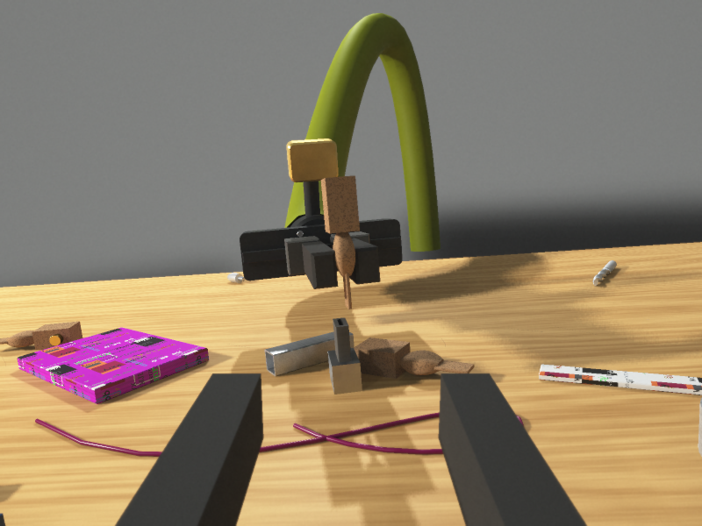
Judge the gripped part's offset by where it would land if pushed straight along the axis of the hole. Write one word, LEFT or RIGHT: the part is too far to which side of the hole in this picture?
RIGHT
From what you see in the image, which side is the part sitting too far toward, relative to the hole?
The right
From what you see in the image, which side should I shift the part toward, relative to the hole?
The left
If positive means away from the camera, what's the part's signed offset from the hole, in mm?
-11.3 mm
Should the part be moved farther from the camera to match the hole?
Yes
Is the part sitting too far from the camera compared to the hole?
No
